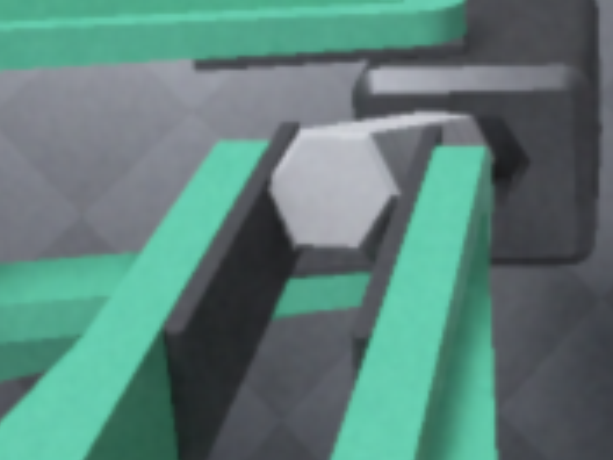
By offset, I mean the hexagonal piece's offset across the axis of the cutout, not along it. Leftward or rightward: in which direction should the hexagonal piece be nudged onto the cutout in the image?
Rightward
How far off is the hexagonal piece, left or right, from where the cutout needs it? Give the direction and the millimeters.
4 mm left
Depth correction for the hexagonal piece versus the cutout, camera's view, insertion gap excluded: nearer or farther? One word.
farther
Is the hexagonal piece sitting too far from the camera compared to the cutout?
No
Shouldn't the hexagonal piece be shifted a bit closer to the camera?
No
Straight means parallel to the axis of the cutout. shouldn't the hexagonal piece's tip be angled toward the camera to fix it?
yes
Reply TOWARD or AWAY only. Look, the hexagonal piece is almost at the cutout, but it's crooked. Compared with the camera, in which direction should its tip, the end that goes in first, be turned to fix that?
TOWARD
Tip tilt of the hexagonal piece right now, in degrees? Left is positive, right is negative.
-10°
